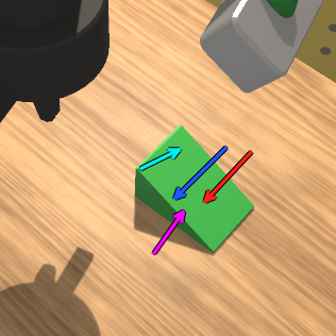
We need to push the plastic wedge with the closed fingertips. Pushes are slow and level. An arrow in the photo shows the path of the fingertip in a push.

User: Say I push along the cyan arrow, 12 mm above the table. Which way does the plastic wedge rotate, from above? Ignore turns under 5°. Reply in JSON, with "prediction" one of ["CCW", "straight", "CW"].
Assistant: {"prediction": "CW"}
